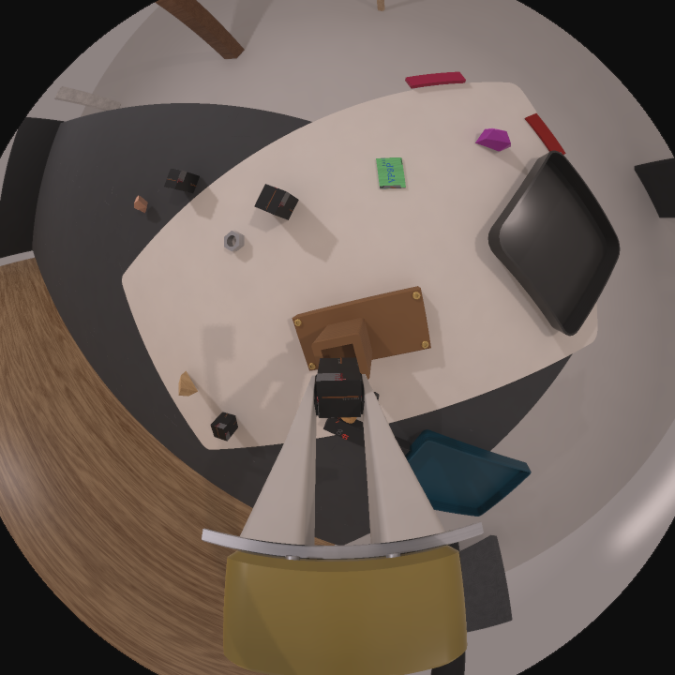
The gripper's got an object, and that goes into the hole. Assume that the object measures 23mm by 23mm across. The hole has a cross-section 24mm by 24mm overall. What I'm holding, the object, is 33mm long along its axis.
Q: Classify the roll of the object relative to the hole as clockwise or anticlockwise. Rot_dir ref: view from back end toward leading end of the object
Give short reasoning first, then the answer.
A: Across its leading end, its midline runs from [320, 374] to [356, 373]
Matched to the hole, that would run from [321, 378] to [355, 370]
So it's rolled about 14° clockwise
Answer: clockwise

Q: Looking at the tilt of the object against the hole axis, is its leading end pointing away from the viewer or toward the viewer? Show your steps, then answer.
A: Leading end at [338, 374]
30 mm back along its center line: [339, 397]
If it were straight, that would be at [329, 399]
The difference has a component of 5.2 px toward the viewer
At about 1.52 px/mm, that's 5.2 / 1.52 = 3.4 mm
Its back end leans asin(3.4 / 30) = 7° that way, so its leading end points away from the viewer
Answer: away

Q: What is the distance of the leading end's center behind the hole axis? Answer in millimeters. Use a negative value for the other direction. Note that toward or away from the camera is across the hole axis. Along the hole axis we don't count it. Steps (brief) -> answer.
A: Leading end at [338, 374], hole at [340, 361]
Gap along the axis ≈ 20.9 mm
Pushed straight in, it lands at [343, 361]
Its miss has a component of 1.5 px toward the viewer
Scale that way ≈ 1.24 px/mm
Offset = 1.5 / 1.24 = 1.2 mm
Answer: -1.2

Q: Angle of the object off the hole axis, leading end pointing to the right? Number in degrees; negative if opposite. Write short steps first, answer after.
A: Leading end at [338, 374]
30 mm back along its center line: [339, 397]
If it were straight, that would be at [329, 399]
The difference has a component of 8.5 px to the right
At about 1.87 px/mm, that's 8.5 / 1.87 = 4.5 mm
Its back end leans asin(4.5 / 30) = 9° that way, so its leading end points to the left
Answer: -9
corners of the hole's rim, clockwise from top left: [320, 349], [352, 343], [360, 373], [329, 378]
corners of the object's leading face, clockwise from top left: [320, 358], [356, 357], [356, 389], [321, 390]
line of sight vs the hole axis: 26°
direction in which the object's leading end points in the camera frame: [-0.01, -0.26, 0.96]
